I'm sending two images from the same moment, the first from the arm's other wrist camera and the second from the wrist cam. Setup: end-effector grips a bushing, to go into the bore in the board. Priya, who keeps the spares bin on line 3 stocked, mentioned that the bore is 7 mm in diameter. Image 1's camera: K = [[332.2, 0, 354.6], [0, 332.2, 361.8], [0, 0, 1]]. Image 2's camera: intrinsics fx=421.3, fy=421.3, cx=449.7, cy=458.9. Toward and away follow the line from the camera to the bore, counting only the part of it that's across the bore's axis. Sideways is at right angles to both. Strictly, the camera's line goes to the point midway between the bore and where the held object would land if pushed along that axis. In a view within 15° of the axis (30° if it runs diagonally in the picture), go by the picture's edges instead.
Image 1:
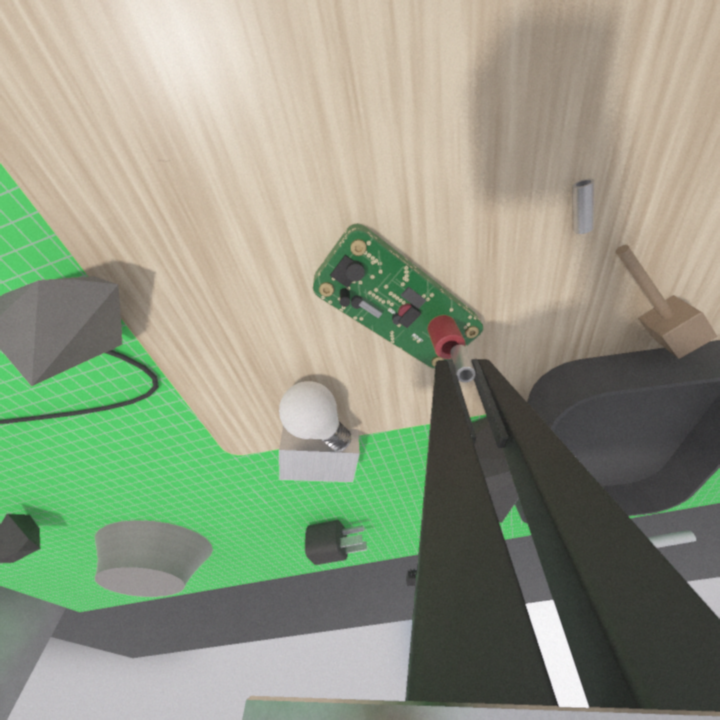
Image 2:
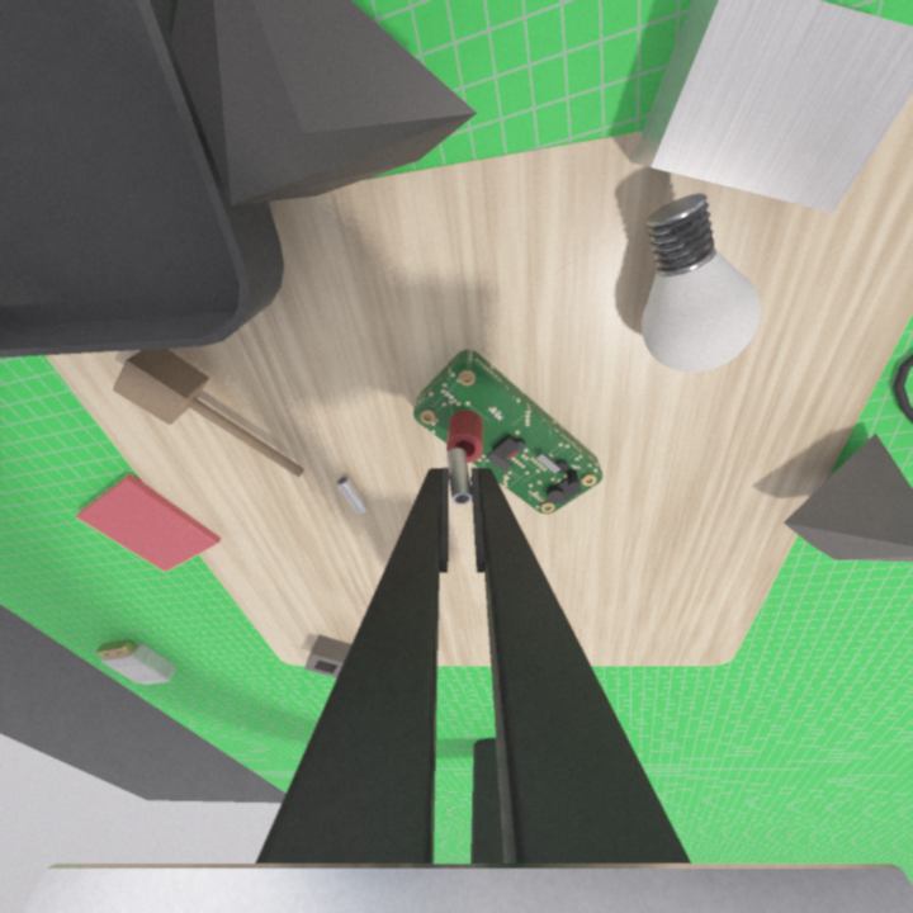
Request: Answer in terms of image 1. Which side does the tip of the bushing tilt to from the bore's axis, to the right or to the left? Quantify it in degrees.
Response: right, 4 degrees

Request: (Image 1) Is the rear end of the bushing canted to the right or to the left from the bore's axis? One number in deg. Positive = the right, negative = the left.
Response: -4

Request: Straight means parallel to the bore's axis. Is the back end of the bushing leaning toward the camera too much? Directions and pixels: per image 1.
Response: Yes

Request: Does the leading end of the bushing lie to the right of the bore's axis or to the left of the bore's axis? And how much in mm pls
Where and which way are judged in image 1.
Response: right, 2.3 mm
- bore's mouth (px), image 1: [450, 347]
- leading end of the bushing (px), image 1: [458, 352]
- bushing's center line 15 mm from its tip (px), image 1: [464, 371]
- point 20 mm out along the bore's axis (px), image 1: [465, 381]
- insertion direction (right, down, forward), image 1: [-0.04, -0.63, 0.77]
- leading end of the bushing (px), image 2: [456, 454]
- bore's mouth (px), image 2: [464, 449]
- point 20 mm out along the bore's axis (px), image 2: [461, 490]
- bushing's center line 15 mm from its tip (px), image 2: [461, 491]
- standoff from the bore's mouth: 3.2 mm
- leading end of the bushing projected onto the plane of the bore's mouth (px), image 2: [456, 449]
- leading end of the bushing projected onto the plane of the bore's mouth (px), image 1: [456, 347]
